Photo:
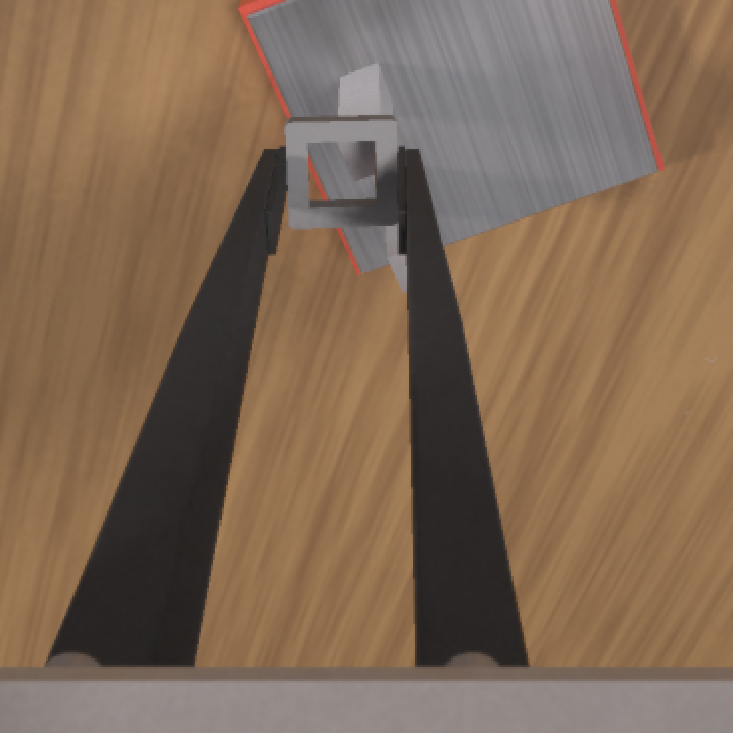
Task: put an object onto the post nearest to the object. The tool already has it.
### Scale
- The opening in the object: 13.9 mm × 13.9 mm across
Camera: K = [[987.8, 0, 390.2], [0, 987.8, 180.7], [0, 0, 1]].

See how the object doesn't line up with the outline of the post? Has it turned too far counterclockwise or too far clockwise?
clockwise

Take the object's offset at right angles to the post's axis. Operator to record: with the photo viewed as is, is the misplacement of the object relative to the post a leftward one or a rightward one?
Leftward

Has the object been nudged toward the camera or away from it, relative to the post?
Toward it

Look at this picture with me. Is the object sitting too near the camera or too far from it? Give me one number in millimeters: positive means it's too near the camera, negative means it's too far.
+2 mm

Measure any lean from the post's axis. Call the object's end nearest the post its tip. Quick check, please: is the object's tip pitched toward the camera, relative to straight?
No

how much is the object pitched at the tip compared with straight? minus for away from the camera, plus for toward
-8°
